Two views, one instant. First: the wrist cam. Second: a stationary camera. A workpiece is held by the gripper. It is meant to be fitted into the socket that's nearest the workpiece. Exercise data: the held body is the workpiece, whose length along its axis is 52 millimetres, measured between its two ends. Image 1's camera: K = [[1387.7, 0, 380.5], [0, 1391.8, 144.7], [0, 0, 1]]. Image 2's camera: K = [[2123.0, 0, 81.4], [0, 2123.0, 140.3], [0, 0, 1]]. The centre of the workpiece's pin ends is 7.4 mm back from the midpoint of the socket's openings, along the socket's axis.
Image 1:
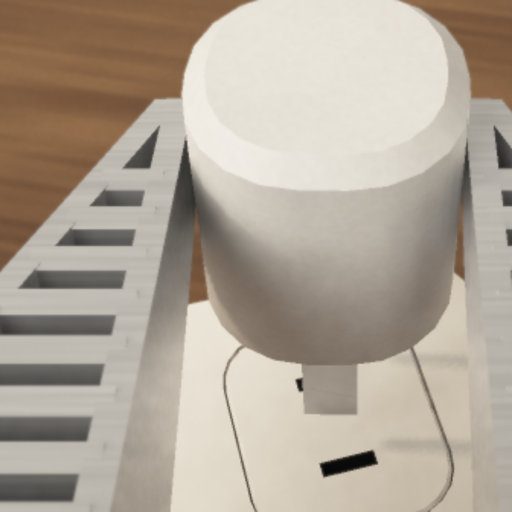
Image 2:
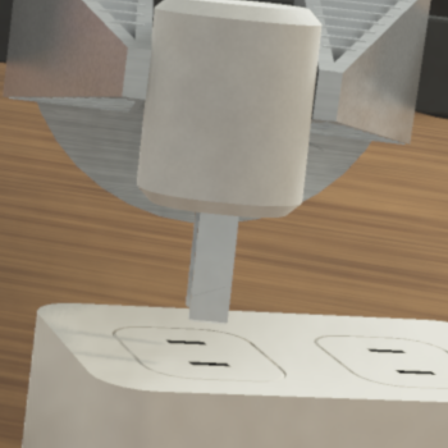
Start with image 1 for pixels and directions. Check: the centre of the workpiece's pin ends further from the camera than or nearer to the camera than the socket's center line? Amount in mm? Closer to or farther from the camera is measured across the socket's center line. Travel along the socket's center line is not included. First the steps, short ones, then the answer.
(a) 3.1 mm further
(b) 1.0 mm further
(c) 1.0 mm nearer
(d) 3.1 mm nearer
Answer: Image 1: tip at x=332, y=364, socket at x=335, y=420
Image 2: tip at x=205, y=315, socket at x=197, y=353
Let g be the gap along the axis, d the offset away from image 1's camera, and s the offset to the right in image 1
s ≈ -0.1 mm
In image 1 it looks 6.7 mm out along the axis: 0.55 g + 0.84 d = 6.7
In image 2 it looks 6.4 mm out along the axis: 0.97 g - 0.25 d - 0.03 s = 6.4
Solving: g = 7.4 mm, d = 3.1 mm
So: a
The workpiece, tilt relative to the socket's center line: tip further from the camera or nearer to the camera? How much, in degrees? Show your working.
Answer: Tip at x=332, y=364
50 mm back along its center line: x=327, y=84
If it were straight, that would be at x=319, y=61
The difference has a component of 22.2 px nearer to the camera
At about 7.11 px/mm, that's 22.2 / 7.11 = 3.1 mm
Its rear end leans asin(3.1 / 50) = 4° that way, so its tip points further from the camera
So: 4° further
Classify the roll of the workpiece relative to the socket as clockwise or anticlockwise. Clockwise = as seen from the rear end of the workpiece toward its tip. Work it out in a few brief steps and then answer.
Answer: Across its tip, its midline runs from x=306, y=364 to x=357, y=365
Matched to the socket, that would run from x=307, y=370 to x=356, y=358
So it's rolled about 16° clockwise
So: clockwise
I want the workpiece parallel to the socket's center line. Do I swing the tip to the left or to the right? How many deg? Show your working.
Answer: Tip at x=332, y=364
50 mm back along its center line: x=327, y=84
If it were straight, that would be at x=319, y=61
The difference has a component of 7.0 px to the right
At about 10.43 px/mm, that's 7.0 / 10.43 = 0.7 mm
Its rear end leans asin(0.7 / 50) = 1° that way, so its tip points to the left
So: 1° right
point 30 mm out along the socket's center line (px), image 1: x=329, y=267
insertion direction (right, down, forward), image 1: [0.00, 0.70, 0.72]
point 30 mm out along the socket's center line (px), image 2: x=220, y=178
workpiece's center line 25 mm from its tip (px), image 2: x=221, y=166
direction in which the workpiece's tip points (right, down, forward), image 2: [-0.10, 0.99, 0.11]
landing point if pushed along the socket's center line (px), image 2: x=200, y=358
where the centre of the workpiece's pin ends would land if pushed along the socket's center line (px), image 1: x=333, y=399
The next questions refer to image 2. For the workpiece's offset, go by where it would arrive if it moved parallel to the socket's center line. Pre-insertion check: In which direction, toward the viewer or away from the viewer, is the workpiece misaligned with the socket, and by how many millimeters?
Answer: Toward the viewer, 3.1 mm
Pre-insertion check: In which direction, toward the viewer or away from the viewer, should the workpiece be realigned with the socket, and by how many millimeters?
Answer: Away from the viewer, 3.1 mm
